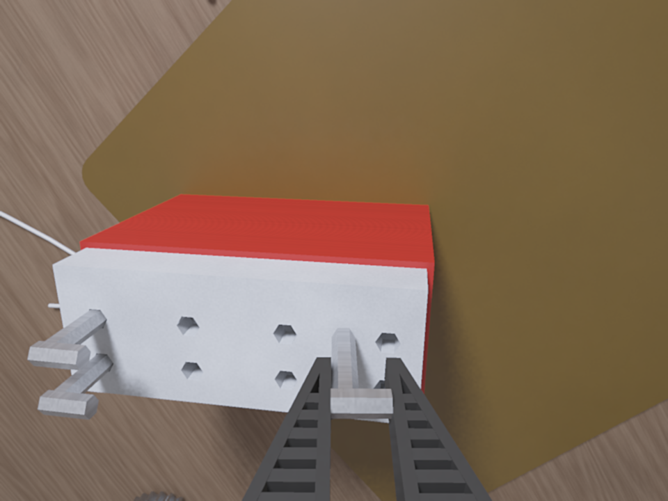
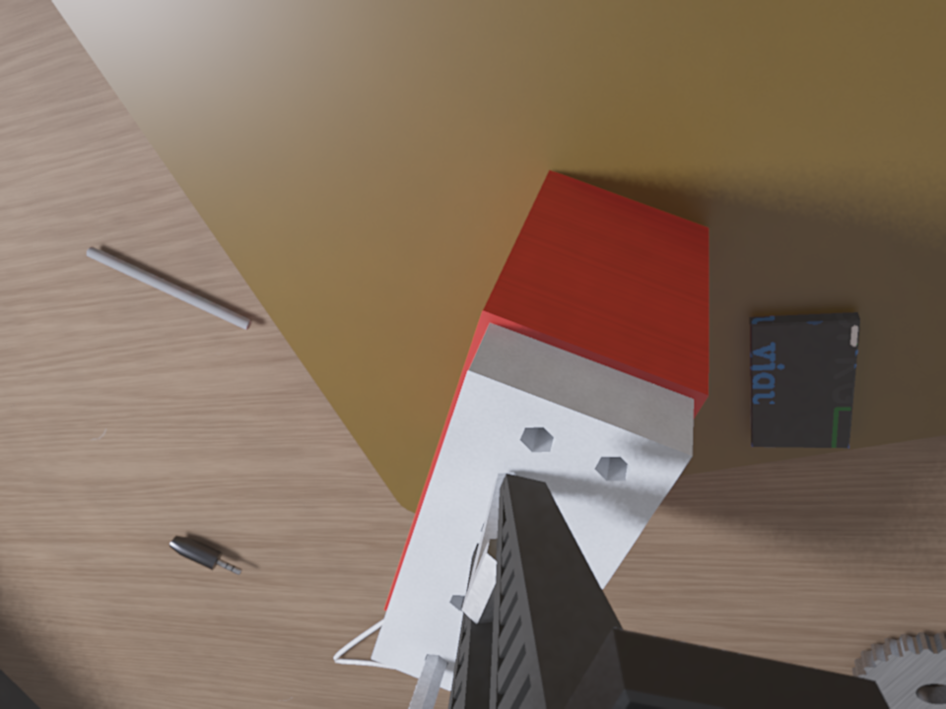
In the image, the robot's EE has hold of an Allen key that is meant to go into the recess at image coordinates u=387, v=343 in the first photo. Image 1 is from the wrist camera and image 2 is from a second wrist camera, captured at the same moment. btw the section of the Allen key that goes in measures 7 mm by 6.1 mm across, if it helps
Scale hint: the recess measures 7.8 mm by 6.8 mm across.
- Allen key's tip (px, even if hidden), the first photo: (343, 336)
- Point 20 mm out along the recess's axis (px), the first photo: (383, 379)
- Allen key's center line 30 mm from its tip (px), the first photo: (345, 399)
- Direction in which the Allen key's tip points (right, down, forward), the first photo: [0.00, -0.36, 0.93]
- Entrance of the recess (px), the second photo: (537, 439)
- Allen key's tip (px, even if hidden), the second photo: (509, 483)
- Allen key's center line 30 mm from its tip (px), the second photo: (487, 588)
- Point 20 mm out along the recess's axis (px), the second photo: (517, 512)
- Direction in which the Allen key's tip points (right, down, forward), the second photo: [0.17, -0.47, 0.87]
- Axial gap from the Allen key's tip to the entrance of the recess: 1.5 mm
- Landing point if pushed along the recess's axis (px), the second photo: (510, 478)
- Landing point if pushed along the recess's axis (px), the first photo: (343, 333)

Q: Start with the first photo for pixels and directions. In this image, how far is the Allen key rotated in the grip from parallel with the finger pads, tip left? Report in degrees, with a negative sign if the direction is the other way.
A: 0

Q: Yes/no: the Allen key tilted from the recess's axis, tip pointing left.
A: Yes

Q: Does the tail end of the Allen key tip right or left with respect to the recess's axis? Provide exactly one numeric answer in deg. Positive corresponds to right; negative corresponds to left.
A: +9

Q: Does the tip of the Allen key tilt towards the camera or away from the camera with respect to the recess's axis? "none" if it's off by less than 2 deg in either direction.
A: none

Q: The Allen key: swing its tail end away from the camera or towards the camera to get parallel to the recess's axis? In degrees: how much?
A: Towards, 1 deg
